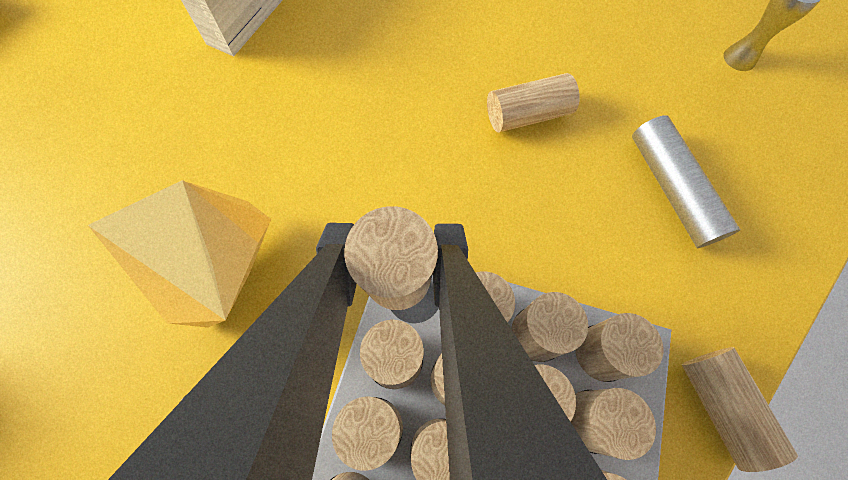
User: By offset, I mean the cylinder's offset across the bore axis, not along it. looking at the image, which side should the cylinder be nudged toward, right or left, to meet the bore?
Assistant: right
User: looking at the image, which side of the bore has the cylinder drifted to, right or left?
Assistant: left
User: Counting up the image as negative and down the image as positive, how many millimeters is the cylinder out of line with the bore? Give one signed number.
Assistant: +4 mm
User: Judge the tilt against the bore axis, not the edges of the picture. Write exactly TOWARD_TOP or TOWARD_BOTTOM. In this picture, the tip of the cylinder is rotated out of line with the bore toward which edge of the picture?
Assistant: TOWARD_TOP
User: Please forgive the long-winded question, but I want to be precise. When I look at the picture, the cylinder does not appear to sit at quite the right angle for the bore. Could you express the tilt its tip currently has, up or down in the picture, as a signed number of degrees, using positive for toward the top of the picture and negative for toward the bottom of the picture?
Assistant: +8°
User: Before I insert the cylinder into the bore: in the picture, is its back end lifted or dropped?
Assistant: Dropped
